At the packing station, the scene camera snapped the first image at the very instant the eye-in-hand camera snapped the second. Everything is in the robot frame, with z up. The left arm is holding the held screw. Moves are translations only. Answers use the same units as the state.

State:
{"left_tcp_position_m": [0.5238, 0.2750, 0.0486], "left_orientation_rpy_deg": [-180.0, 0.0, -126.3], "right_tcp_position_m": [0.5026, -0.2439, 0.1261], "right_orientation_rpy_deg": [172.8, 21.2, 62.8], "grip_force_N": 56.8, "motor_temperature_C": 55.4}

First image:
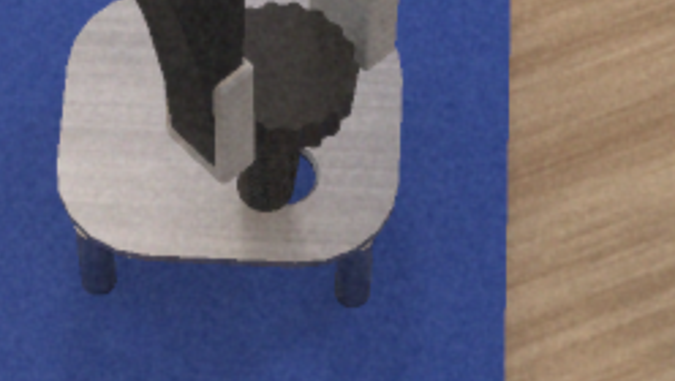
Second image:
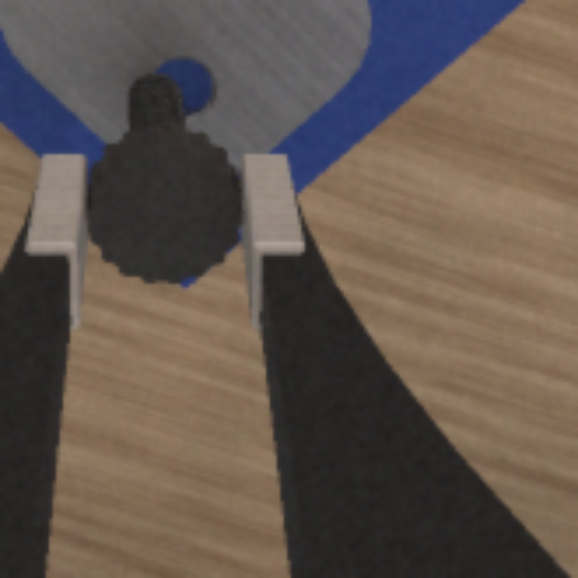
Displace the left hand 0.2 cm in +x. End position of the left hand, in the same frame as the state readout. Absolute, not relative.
[0.5258, 0.2750, 0.0486]
